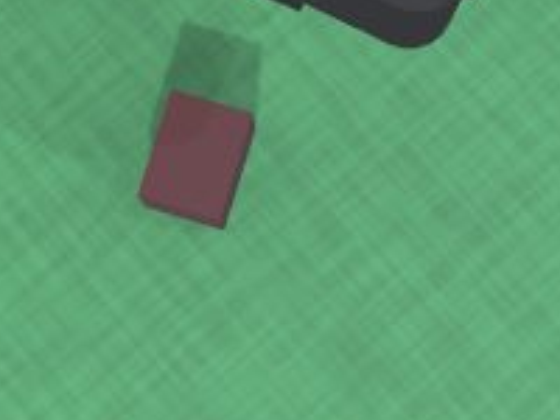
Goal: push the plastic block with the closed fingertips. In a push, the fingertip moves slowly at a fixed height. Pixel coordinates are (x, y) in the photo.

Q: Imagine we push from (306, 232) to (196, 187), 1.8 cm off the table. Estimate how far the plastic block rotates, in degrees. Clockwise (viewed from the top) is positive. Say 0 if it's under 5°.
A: 38
